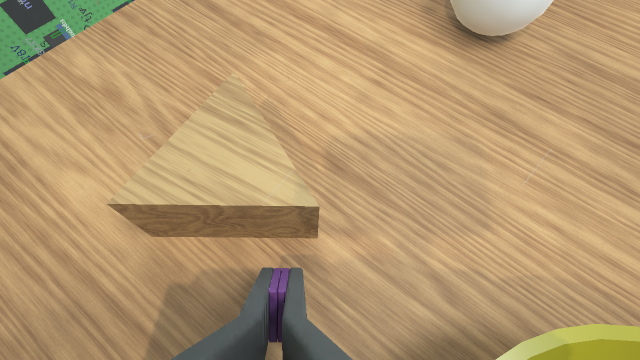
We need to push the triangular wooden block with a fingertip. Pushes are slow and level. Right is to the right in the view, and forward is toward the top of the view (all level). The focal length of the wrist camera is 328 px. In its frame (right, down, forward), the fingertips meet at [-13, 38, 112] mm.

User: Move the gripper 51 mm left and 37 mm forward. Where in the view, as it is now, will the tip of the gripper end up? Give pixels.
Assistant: [156, 191]

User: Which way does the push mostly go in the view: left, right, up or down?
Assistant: left

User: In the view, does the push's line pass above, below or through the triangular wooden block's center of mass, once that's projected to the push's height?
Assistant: Below it

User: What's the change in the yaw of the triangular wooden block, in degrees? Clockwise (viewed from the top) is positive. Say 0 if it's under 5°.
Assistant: 27

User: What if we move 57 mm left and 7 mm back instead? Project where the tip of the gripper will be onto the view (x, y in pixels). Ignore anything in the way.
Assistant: [107, 311]
